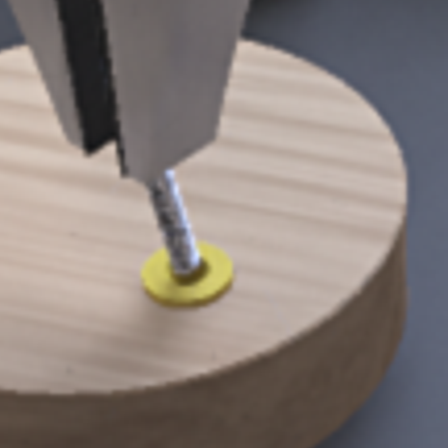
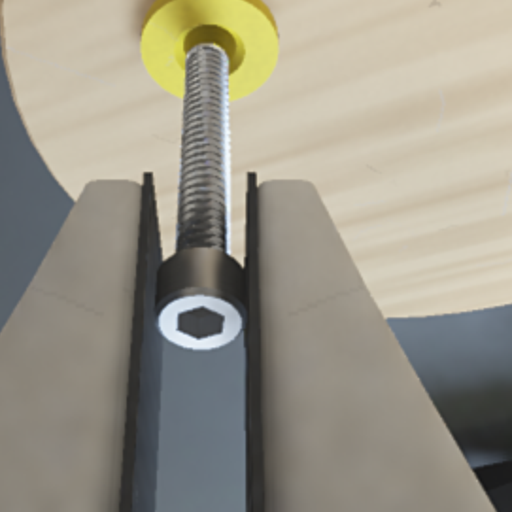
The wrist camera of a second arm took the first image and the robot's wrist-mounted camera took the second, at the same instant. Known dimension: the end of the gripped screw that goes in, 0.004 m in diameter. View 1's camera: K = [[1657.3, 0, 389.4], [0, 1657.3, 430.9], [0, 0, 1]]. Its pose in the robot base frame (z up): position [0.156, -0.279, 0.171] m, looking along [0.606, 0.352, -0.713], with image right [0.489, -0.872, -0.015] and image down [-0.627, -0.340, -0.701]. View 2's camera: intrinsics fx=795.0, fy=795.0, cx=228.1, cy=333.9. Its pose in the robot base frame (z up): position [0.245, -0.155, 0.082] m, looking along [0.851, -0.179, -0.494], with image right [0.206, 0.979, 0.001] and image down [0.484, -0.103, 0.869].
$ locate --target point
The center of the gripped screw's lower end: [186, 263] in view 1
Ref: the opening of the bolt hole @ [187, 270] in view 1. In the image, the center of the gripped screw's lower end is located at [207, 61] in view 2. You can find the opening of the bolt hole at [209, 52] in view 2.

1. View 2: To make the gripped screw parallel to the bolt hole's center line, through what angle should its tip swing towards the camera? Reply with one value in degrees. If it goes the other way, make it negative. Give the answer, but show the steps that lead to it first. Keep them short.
If it were straight, the gripped screw would be seen about 41° from end-on
It's seen about 32° from end-on
Its tail end leans 41 - 32 = 9° closer to the camera, so its tip points farther from the camera
So: 9

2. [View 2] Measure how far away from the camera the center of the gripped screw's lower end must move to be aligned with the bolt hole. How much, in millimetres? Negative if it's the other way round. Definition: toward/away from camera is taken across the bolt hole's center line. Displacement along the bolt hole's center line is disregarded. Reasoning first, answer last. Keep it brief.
View 2: tip at [207, 61], bolt hole at [209, 52]
View 1: tip at [186, 263], bolt hole at [187, 270]
Let g be the gap along the axis, d the offset away from view 2's camera, and s the offset to the right in view 2
s ≈ -0.2 mm
In view 2 it looks 0.8 mm out along the axis: 0.65 g + 0.76 d = 0.8
In view 1 it looks 0.0 mm across the axis (right is positive): 0.8 d - 0.6 s = 0.0
Solving: g = 1.4 mm, d = -0.2 mm
So: 0.2
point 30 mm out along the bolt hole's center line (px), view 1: [162, 85]
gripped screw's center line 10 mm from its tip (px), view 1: [169, 212]
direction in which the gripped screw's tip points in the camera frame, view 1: [0.12, 0.60, 0.79]
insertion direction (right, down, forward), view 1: [0.01, 0.70, 0.71]
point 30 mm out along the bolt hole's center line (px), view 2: [205, 339]
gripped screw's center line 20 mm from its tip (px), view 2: [203, 212]
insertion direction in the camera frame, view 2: [0.00, -0.87, 0.49]
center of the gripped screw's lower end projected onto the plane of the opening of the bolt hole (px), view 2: [207, 50]
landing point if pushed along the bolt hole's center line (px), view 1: [187, 271]

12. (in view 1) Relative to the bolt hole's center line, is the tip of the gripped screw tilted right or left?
right

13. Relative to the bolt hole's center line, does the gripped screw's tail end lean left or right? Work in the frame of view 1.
left
